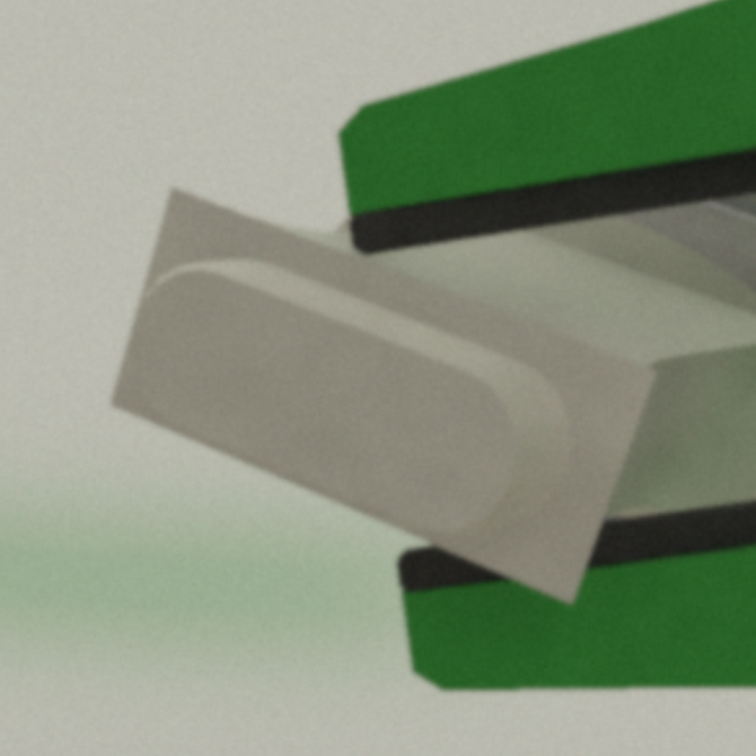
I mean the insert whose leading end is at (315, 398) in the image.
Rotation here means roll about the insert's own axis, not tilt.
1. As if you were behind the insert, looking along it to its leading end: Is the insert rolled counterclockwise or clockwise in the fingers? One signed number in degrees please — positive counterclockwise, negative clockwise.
28.1
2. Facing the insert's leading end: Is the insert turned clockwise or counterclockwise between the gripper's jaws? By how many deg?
28.1° clockwise
